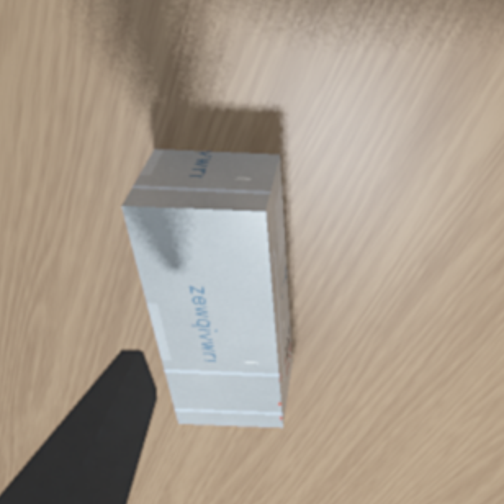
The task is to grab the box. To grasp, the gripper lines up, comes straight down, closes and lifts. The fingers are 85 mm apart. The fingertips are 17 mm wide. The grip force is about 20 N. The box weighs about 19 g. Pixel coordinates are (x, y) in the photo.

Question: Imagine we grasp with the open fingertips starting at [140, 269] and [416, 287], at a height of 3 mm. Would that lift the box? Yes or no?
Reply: Yes
